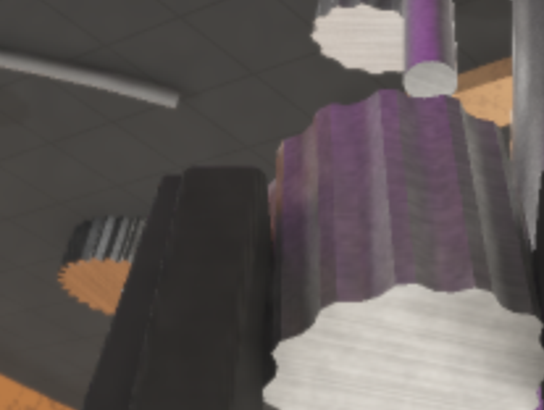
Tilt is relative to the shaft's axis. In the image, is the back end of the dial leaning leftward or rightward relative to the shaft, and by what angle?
Rightward, 5°

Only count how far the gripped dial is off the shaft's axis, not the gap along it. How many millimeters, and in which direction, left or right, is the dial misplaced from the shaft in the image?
4 mm, left

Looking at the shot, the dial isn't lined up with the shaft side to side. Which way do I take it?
Right

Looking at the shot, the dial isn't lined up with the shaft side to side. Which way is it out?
Left

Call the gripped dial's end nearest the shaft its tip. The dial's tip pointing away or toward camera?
toward
